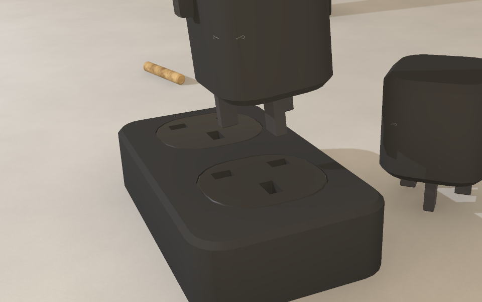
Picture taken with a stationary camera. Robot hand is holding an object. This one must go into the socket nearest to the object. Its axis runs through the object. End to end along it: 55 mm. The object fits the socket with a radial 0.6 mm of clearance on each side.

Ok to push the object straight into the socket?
Not yet. Tilt the object's tail end 4.4° to the right, pivoting on its lower end. Move the object 2.5 mm to the left and 7.7 mm nearer to the camera. Then slide it straight in.
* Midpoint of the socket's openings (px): (261, 178)
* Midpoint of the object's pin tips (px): (267, 125)
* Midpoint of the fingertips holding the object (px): (251, 9)
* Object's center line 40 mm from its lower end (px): (255, 11)
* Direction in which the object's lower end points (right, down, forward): [0.12, 0.91, 0.40]
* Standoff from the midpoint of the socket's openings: 16.6 mm
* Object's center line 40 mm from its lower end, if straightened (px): (264, 10)
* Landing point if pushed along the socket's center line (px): (268, 169)
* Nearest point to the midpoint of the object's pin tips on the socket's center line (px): (260, 134)
